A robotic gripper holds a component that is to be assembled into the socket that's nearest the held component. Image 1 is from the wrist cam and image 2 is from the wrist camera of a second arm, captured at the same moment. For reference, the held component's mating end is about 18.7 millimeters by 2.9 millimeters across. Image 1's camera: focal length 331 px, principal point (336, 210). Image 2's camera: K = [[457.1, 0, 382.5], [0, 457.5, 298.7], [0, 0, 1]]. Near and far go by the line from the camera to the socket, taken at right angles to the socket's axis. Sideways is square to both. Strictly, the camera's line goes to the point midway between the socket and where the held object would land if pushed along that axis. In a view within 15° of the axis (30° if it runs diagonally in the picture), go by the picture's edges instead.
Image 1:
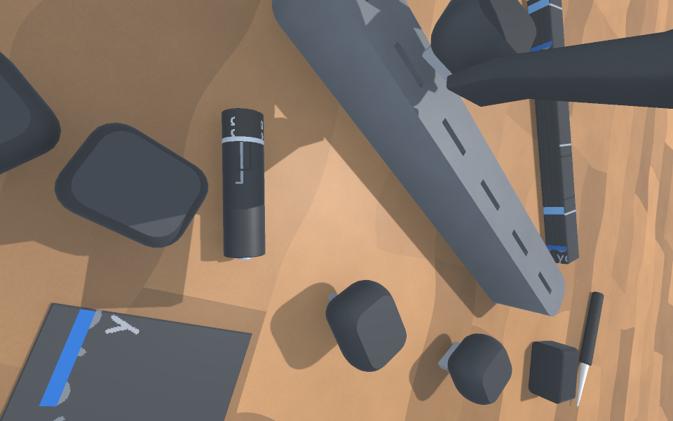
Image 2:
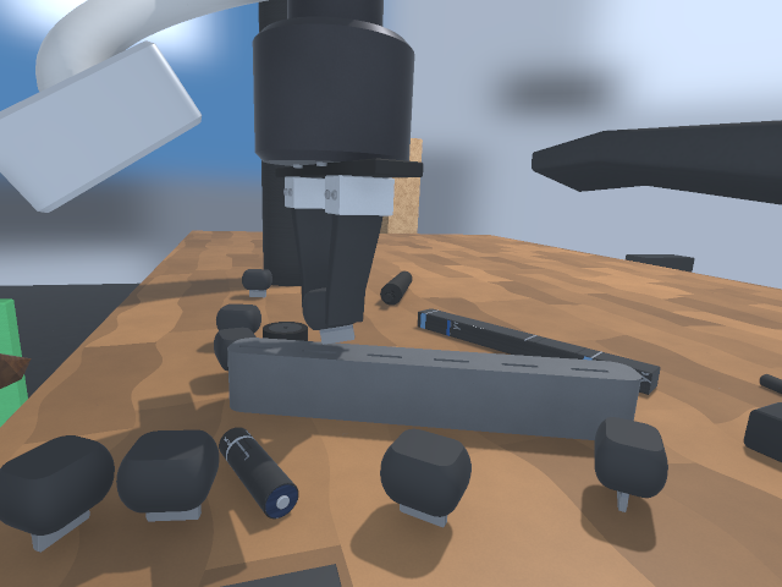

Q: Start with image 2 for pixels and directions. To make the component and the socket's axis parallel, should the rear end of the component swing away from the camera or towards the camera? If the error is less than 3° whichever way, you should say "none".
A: towards
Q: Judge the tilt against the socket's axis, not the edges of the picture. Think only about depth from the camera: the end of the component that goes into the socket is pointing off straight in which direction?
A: Toward the camera
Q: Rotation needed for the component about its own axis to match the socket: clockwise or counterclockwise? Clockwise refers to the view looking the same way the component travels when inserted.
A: clockwise
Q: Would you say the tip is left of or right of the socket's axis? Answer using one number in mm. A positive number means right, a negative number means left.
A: 10.7
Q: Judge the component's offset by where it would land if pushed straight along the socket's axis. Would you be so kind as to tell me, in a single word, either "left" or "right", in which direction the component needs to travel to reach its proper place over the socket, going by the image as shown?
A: left
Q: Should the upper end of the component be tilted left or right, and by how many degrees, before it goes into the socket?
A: Right, 11 degrees
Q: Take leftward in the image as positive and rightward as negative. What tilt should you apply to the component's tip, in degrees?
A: 11°
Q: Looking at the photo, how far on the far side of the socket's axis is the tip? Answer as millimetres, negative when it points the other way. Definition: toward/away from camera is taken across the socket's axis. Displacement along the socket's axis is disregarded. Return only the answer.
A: 5.8
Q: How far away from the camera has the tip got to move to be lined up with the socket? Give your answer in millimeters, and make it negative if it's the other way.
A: -5.8
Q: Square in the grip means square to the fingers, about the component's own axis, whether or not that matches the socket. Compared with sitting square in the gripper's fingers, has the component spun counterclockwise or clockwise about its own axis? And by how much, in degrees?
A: clockwise, 30°
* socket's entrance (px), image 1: (409, 65)
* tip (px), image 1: (438, 70)
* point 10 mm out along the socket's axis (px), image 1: (430, 55)
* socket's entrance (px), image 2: (319, 351)
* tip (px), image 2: (338, 341)
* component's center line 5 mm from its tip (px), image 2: (337, 333)
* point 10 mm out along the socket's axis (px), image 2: (319, 334)
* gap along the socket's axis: 3.8 mm
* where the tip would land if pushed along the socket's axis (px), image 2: (338, 348)
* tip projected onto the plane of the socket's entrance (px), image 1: (431, 73)
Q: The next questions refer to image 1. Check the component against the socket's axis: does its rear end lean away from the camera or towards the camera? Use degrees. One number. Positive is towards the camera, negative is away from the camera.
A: 1
